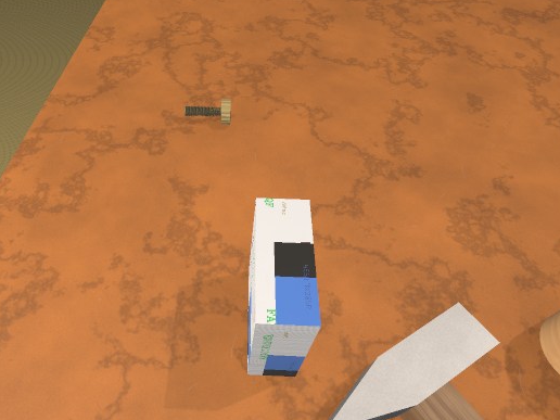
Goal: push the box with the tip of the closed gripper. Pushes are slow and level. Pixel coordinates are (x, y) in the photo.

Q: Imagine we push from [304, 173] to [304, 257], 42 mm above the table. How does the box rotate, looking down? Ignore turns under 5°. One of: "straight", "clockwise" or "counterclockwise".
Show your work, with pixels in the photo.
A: In the photo, it goes mostly down.
The center of mass is at [276, 291]. Projected to the push's height, it's at [278, 284].
The push's line passes right of the center of mass.
Pushing down, right of the center of mass, turns it clockwise.
Answer: clockwise
